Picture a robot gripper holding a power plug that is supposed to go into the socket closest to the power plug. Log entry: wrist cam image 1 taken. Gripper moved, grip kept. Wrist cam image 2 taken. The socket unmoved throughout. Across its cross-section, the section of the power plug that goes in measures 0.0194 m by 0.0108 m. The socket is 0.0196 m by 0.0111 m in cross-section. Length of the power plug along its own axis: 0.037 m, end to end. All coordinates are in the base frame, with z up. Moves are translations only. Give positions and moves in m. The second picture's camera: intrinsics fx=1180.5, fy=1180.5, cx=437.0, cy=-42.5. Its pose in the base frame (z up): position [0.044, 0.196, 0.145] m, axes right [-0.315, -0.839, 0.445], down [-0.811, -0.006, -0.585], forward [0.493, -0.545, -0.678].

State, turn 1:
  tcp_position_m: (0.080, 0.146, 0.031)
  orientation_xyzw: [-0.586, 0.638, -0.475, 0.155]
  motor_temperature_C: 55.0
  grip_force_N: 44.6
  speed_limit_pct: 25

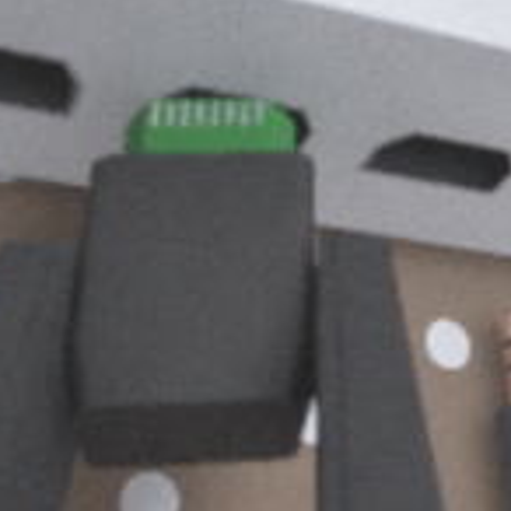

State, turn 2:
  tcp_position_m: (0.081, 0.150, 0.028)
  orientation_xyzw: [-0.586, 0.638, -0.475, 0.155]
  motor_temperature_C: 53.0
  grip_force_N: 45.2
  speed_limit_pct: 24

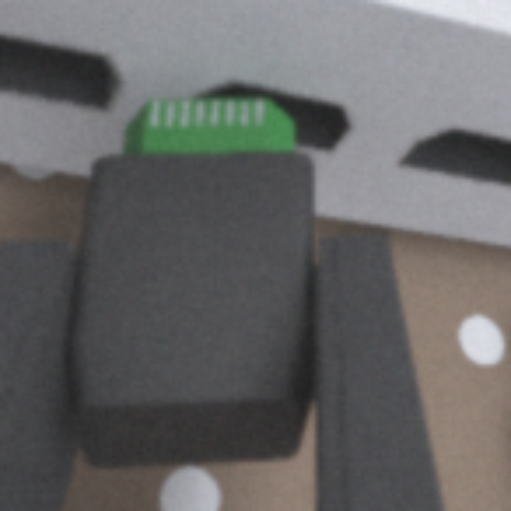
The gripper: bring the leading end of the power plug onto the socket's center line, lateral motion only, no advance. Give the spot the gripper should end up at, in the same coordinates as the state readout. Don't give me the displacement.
(0.079, 0.143, 0.029)
